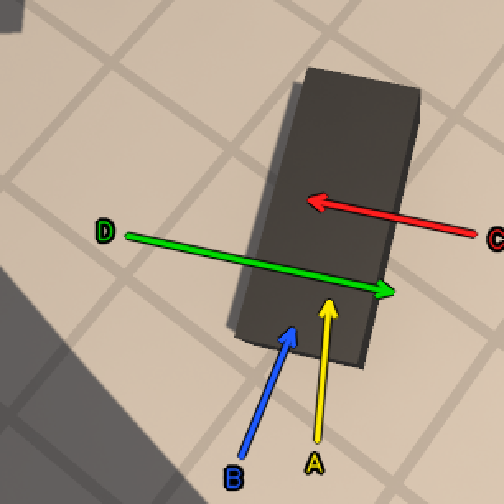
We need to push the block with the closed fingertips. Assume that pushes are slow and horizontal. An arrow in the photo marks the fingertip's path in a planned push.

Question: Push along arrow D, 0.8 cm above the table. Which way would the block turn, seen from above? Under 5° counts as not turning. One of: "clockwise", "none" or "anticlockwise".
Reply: anticlockwise
